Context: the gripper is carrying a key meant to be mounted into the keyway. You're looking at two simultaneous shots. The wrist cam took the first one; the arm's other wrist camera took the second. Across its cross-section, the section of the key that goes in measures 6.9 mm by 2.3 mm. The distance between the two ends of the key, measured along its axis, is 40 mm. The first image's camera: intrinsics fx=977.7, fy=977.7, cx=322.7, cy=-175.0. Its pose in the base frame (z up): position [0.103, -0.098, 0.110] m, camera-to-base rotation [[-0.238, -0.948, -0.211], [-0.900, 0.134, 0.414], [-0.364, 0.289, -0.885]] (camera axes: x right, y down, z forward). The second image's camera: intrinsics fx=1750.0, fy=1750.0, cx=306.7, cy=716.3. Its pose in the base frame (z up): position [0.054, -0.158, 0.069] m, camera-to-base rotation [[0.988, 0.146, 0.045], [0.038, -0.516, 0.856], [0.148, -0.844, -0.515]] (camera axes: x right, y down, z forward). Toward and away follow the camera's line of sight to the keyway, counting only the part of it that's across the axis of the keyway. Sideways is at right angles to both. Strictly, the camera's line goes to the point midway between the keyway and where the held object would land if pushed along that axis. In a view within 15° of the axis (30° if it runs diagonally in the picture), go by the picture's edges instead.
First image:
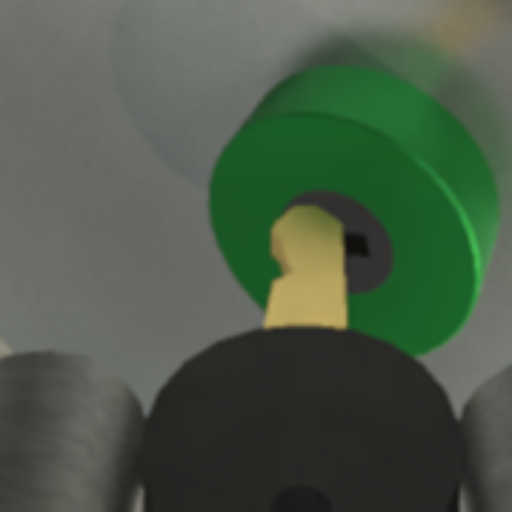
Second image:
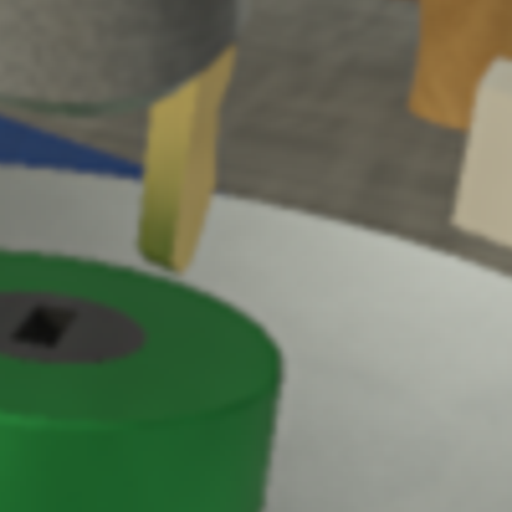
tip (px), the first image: (305, 216)
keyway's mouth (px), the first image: (335, 242)
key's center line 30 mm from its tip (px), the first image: (301, 459)
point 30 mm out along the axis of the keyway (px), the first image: (202, 494)
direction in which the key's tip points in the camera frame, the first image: [-0.01, -0.16, 0.99]
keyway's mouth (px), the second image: (45, 326)
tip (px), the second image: (170, 259)
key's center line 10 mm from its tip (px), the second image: (189, 124)
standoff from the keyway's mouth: 6 mm
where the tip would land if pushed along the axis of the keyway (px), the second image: (160, 349)
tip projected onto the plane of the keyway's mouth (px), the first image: (326, 181)
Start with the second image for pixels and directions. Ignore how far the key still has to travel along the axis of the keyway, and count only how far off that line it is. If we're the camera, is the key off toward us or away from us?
toward us
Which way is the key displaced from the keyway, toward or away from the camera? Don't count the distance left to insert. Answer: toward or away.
toward
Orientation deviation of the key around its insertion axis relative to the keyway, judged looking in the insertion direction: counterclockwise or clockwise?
clockwise
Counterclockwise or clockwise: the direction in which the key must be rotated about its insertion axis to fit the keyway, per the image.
counterclockwise
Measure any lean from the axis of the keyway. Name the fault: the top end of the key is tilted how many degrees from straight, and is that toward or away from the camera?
23 degrees toward the camera
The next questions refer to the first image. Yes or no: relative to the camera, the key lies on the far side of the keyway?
No
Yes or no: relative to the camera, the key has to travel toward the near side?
No
